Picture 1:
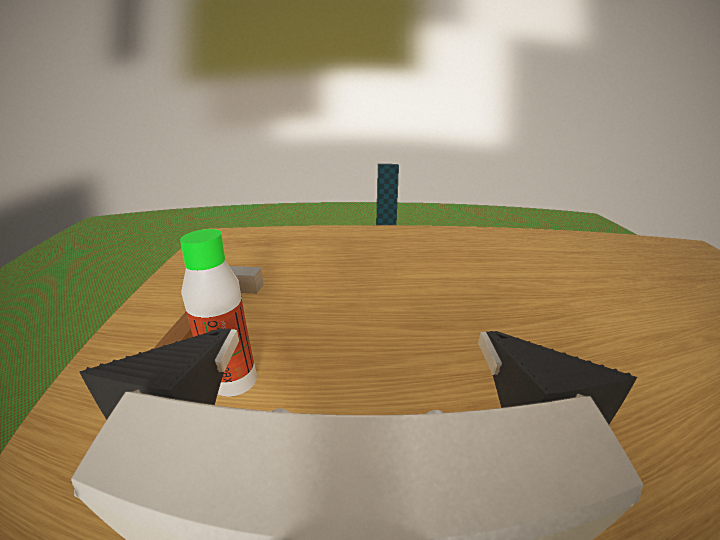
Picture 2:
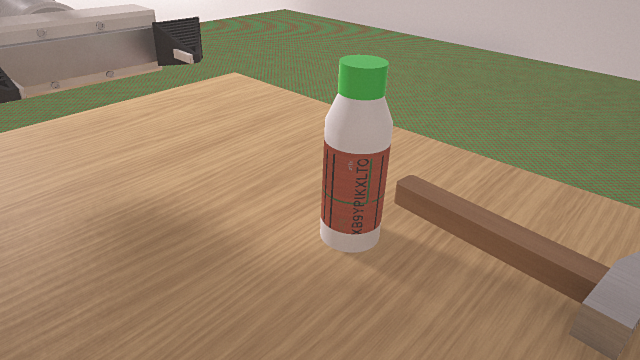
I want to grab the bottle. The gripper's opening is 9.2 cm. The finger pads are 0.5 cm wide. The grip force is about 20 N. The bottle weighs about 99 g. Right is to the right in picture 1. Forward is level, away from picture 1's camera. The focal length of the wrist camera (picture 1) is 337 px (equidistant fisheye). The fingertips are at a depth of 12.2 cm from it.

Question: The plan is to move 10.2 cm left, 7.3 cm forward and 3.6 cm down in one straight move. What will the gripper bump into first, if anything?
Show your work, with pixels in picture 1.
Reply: Path of the gripper's tip: [358, 339] to [201, 310]
Height above the table: 11.3 cm to 7.7 cm
Nothing is in the way.
Answer: Nothing

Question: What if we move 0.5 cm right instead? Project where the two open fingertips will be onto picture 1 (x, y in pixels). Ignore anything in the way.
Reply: [251, 335] and [491, 336]

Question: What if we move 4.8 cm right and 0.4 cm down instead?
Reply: [363, 346] and [575, 338]

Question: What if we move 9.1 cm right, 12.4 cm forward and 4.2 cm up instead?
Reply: [426, 173] and [546, 183]

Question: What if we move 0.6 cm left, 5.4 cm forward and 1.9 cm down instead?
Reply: [263, 305] and [432, 307]

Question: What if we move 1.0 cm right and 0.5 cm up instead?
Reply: [261, 324] and [505, 324]

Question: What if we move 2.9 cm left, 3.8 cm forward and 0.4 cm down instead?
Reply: [209, 294] and [394, 298]

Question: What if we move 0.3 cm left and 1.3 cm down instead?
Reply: [237, 360] and [466, 363]
